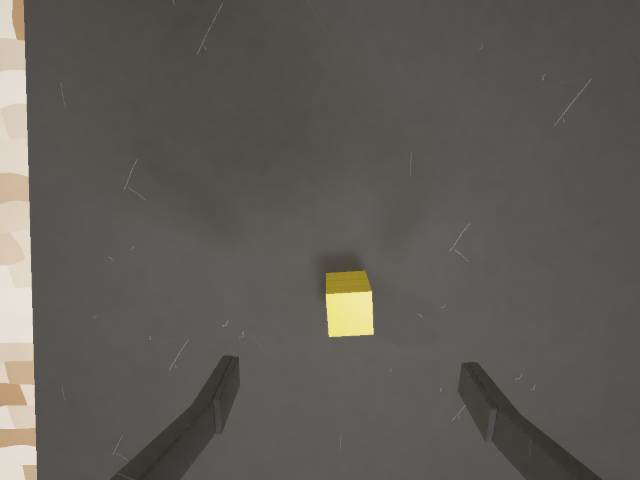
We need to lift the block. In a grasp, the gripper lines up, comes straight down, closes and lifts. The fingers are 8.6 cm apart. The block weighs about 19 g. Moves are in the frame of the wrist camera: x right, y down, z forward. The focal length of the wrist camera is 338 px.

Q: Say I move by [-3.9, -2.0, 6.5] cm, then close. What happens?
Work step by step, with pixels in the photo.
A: Open fingertips: [200, 294] and [346, 297]
Their height above the table: 1.8 cm
Way in: a finger hits the block at [348, 298].
Answer: A finger hits the block on the way in.

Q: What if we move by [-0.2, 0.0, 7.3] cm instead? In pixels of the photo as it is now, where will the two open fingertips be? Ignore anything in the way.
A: [265, 324] and [407, 328]

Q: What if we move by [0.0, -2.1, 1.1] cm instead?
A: [245, 311] and [448, 316]

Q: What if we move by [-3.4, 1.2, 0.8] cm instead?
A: [161, 391] and [368, 397]

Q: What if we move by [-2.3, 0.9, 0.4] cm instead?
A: [185, 389] and [396, 395]

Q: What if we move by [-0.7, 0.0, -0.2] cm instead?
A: [220, 372] and [443, 378]

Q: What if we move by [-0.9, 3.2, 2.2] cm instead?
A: [231, 421] and [420, 427]

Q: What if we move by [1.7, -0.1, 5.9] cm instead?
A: [294, 329] and [446, 333]
